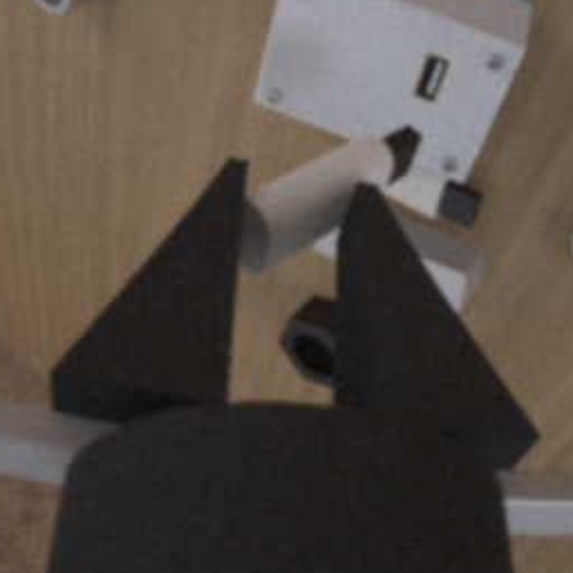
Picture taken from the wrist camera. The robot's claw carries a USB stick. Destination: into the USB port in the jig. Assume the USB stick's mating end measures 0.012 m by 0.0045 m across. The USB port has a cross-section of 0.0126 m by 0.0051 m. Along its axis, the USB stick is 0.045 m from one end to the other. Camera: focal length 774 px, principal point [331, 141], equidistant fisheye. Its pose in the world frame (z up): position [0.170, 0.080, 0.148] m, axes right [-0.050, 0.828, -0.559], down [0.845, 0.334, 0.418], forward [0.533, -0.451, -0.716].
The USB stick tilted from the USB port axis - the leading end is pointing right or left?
Right
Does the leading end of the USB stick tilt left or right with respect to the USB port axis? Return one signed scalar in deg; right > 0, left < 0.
29
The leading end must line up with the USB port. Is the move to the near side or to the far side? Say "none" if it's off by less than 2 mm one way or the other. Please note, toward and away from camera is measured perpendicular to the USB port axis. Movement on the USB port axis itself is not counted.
none
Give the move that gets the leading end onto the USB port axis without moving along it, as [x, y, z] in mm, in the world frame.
[-0.6, -0.4, 0.2]
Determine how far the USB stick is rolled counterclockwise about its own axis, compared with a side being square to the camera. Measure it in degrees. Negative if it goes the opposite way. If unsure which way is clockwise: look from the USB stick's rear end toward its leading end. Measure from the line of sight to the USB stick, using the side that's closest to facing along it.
29
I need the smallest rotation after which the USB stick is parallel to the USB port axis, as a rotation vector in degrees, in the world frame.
[-28, 5, 1]
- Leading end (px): [408, 149]
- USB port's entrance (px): [431, 78]
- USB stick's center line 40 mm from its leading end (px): [270, 226]
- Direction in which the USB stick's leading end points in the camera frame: [0.70, -0.35, 0.62]
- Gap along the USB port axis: 30 mm
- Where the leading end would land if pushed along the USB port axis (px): [432, 81]
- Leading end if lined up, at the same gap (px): [406, 146]
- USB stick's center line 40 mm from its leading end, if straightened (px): [361, 277]
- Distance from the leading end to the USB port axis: 1 mm
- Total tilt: 29 degrees
